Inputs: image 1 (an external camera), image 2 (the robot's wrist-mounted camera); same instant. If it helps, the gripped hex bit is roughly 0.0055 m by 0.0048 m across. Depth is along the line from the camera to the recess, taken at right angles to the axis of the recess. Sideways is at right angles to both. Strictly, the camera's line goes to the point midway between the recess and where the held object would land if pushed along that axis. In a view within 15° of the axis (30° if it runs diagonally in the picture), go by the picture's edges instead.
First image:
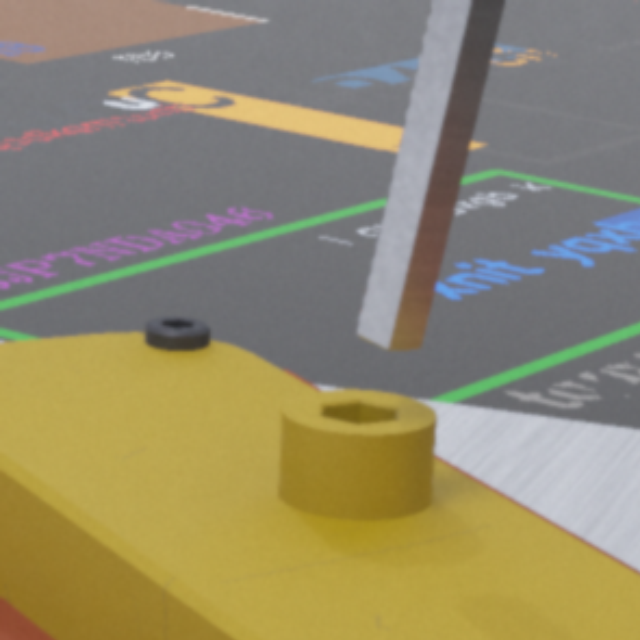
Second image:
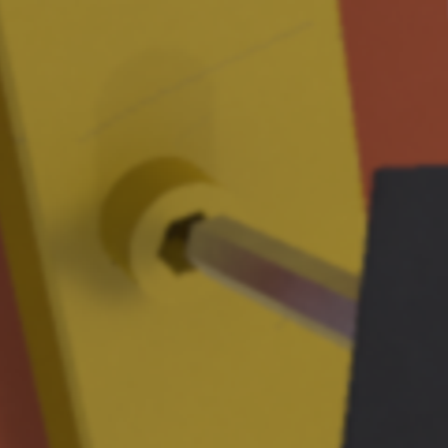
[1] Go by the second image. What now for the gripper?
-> Swing the gripped hex bit's tail end 5° toward the bottom of the picture and 13° away from the viewer, pivoting on its tip. Move the gripped hex bit 1.3 mm toward the bottom of the picture and 2.8 mm away from the viewer. Then slide it straight in.

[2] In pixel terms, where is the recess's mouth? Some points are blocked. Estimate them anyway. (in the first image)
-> (359, 411)

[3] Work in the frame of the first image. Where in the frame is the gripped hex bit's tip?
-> (389, 336)

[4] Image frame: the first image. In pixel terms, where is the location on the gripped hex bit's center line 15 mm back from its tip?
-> (432, 153)

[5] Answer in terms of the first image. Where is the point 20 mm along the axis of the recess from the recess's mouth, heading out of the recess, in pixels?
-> (372, 150)

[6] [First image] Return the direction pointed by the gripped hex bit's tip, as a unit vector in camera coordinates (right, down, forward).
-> [-0.25, 0.85, 0.46]

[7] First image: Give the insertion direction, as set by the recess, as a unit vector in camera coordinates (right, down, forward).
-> [-0.08, 0.95, 0.32]

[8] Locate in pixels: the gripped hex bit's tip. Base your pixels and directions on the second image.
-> (213, 244)

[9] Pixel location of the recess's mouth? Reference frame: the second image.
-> (190, 244)

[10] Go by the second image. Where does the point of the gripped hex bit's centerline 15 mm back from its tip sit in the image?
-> (278, 276)

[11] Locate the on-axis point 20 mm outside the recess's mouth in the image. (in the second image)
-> (295, 334)

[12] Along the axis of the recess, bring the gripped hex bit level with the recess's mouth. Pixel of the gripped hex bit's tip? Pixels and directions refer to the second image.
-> (180, 216)

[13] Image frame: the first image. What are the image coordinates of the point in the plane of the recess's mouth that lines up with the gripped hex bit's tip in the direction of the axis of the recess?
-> (384, 422)

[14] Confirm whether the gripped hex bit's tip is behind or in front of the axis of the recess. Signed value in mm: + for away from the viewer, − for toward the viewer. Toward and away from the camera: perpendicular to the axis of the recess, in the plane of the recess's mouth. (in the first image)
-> -2.4
